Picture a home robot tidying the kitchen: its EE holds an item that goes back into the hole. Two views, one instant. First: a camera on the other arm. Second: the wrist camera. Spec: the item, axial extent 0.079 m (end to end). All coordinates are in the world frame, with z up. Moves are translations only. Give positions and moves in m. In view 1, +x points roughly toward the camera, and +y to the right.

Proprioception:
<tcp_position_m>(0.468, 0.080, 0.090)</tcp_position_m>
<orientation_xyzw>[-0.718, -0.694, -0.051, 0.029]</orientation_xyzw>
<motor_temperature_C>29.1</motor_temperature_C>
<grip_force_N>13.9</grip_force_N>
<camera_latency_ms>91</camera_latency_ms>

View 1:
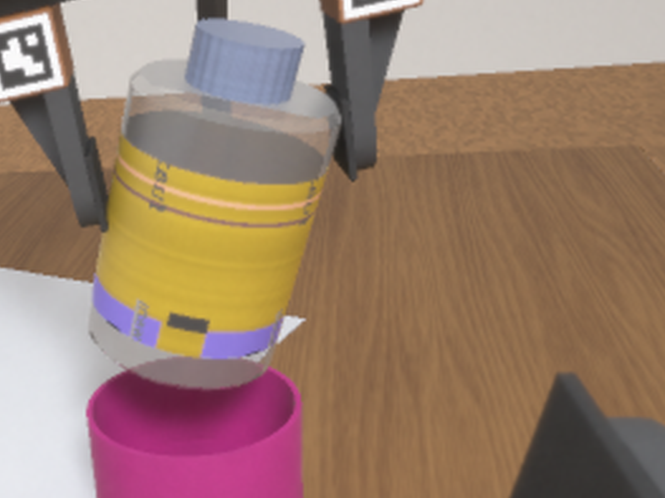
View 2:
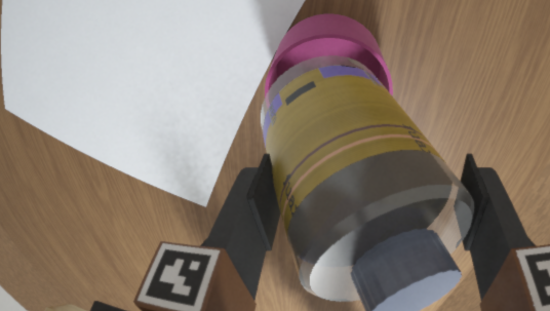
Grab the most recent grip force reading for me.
13.9 N

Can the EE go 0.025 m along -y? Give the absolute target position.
(0.468, 0.055, 0.090)
